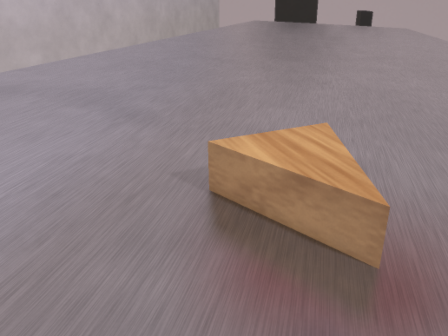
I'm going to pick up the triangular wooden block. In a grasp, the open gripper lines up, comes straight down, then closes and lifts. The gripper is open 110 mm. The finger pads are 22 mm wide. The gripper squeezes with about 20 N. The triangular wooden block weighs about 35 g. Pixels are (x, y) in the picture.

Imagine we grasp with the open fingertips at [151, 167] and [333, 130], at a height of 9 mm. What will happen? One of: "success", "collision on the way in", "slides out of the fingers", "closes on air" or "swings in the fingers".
closes on air
